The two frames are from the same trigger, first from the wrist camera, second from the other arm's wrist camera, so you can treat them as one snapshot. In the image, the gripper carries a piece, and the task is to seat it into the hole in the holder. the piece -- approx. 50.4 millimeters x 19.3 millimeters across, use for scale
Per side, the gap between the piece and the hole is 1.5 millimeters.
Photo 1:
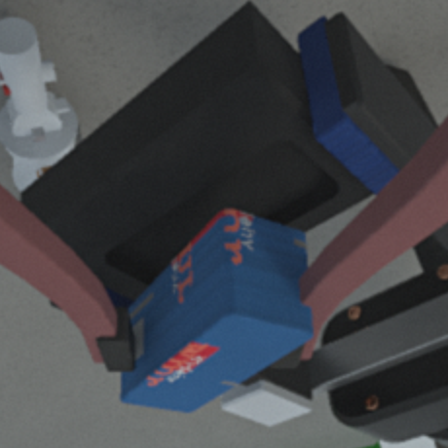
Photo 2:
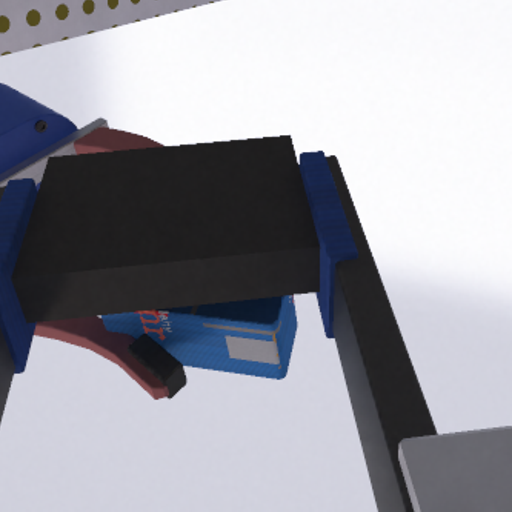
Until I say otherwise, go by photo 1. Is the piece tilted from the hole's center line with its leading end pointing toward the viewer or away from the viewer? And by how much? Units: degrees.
4 deg toward
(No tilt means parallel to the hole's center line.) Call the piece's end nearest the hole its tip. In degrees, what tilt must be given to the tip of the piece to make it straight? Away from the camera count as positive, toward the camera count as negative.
+4°
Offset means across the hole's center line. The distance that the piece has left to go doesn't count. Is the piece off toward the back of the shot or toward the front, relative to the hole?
Toward the back
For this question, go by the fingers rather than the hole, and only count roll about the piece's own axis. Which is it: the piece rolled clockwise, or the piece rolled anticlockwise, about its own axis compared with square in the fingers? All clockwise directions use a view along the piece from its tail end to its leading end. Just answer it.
Clockwise
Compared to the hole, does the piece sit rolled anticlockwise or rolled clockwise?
Anticlockwise
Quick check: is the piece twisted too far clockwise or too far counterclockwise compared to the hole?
counterclockwise
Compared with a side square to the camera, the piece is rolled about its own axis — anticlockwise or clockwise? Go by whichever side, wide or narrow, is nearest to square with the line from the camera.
Clockwise
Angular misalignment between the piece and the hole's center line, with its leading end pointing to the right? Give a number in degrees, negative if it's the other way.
3
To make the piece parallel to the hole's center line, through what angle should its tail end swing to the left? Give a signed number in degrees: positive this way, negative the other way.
-3
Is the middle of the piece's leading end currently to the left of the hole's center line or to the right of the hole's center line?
Left
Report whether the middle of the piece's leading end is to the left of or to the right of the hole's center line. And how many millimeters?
3.5 mm left
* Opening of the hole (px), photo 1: (215, 226)
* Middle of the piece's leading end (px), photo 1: (204, 279)
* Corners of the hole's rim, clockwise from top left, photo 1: (97, 259), (284, 133), (346, 190), (165, 294)
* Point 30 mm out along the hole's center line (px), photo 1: (227, 346)
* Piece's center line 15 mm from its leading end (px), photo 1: (205, 342)
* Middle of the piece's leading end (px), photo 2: (192, 285)
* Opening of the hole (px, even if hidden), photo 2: (170, 255)
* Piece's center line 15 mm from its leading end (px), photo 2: (202, 322)
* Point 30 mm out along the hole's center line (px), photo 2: (182, 331)
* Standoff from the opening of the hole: 11.5 mm
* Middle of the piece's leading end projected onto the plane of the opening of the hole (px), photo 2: (188, 254)
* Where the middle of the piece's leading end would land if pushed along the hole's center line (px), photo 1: (200, 236)
